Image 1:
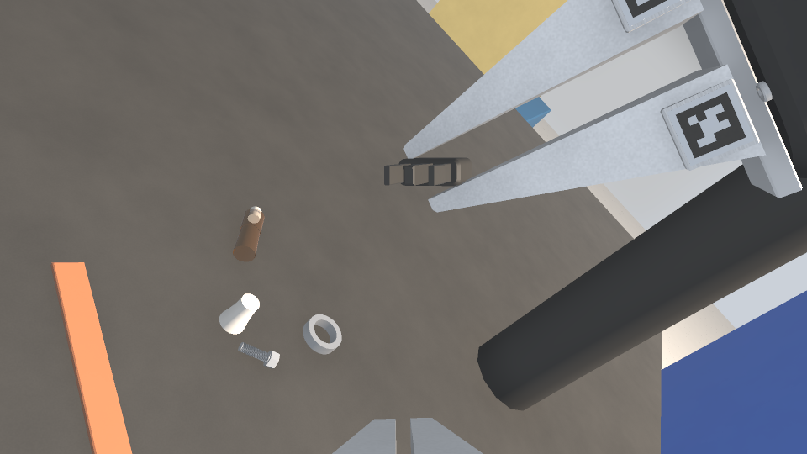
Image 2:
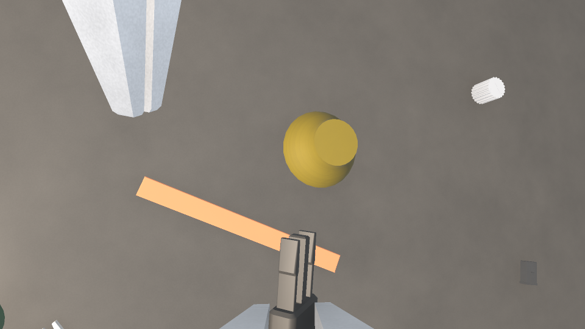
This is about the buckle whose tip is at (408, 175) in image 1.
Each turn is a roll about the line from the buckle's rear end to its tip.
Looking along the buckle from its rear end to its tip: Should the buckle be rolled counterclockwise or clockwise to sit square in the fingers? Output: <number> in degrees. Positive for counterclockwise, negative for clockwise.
-25
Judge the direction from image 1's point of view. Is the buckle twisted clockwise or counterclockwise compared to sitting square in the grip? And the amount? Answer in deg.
Clockwise, 25°
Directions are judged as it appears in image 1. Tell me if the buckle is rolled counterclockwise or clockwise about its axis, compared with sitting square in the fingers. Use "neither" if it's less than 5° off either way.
Clockwise
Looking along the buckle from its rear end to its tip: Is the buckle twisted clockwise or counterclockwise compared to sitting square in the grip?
Counterclockwise
